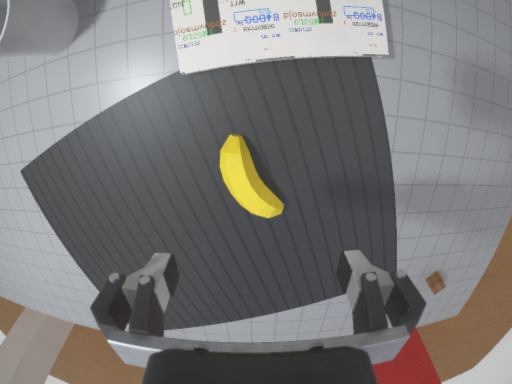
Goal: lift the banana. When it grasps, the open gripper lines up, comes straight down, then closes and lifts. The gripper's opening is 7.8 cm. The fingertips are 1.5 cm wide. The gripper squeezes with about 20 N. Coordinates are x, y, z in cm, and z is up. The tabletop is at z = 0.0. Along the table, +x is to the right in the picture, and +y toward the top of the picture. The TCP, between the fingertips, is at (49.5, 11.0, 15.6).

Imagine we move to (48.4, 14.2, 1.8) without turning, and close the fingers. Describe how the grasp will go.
The fingers miss it, and close on air.

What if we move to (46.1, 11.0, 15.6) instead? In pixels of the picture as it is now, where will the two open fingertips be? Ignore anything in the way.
(116, 260) and (267, 265)

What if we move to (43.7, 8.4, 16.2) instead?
(93, 296) and (220, 310)

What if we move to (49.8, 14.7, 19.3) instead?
(134, 253) and (400, 248)

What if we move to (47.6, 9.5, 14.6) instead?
(152, 271) and (293, 273)

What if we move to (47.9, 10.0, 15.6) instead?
(152, 277) and (303, 279)

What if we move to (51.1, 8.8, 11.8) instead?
(220, 252) and (339, 249)

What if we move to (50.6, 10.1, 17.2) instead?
(195, 305) and (365, 298)

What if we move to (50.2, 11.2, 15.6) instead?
(190, 263) and (352, 259)
